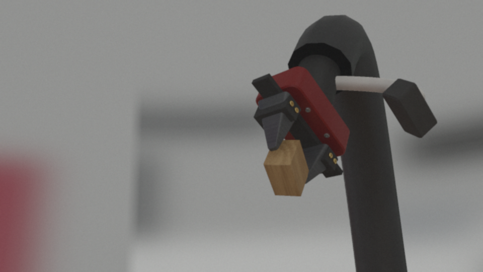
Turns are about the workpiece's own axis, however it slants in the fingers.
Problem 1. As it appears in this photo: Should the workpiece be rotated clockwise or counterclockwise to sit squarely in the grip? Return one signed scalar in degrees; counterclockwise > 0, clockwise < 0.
+18.0
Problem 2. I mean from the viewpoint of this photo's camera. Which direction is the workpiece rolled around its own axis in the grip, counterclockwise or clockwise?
clockwise
